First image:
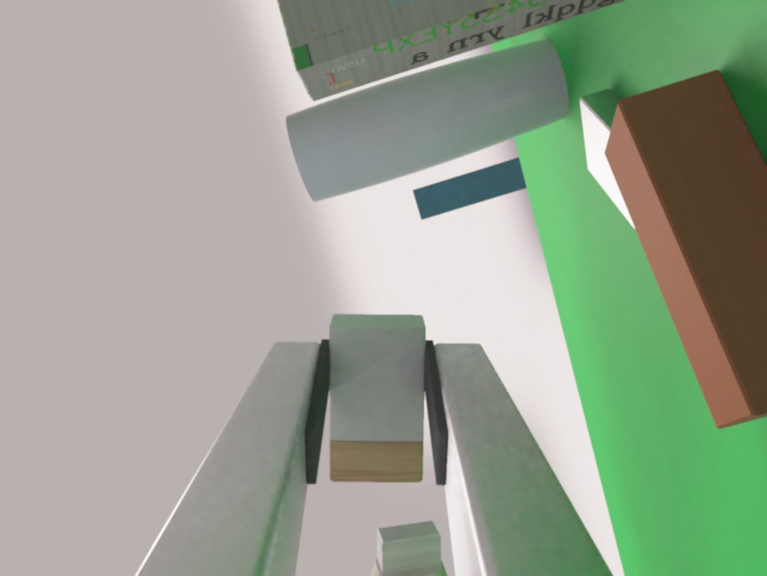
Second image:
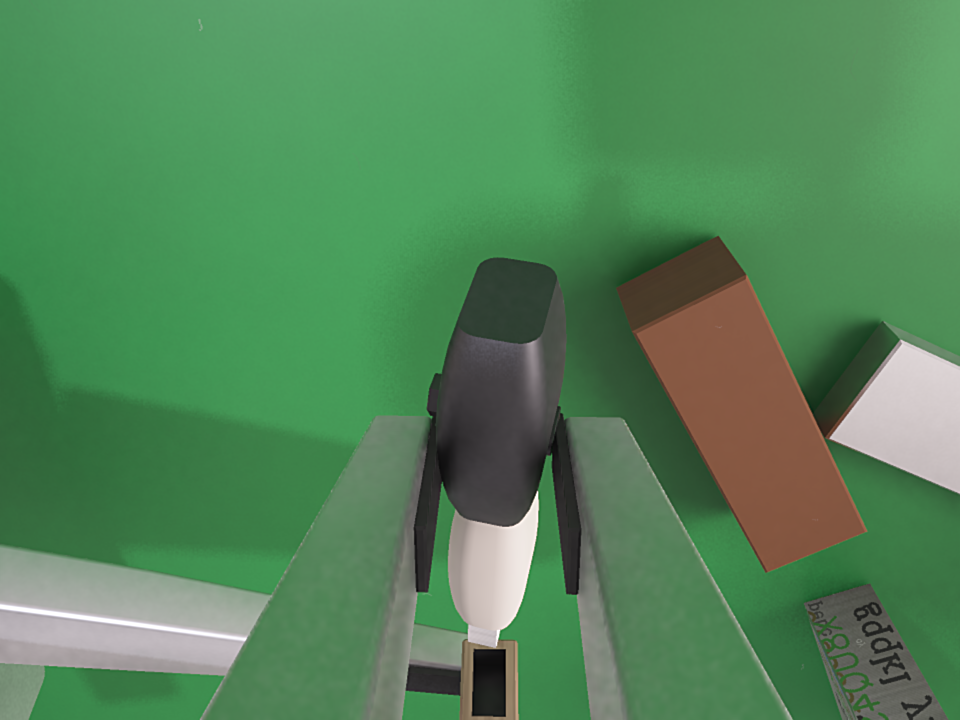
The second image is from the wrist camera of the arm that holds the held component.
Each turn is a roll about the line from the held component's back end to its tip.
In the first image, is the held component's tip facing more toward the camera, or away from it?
toward
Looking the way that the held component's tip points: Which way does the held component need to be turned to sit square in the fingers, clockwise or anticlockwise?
anticlockwise
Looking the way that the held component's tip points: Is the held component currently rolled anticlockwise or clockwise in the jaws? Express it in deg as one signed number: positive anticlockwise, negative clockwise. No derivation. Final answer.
-11.9
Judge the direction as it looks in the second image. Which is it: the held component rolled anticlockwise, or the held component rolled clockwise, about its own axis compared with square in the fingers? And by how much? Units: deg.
clockwise, 11.9 deg
